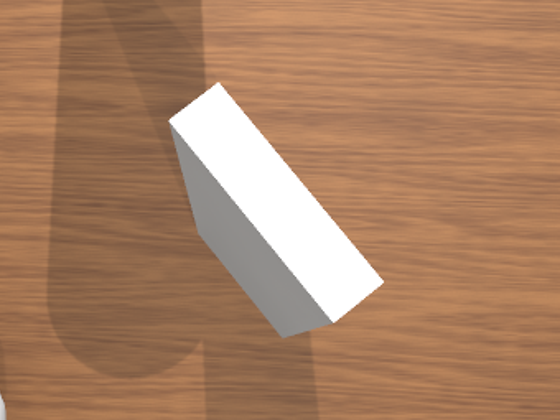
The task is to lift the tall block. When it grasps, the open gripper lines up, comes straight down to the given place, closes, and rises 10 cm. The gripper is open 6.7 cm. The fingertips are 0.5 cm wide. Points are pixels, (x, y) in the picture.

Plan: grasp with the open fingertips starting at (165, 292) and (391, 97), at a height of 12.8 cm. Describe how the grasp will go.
The fingers miss it, and close on air.
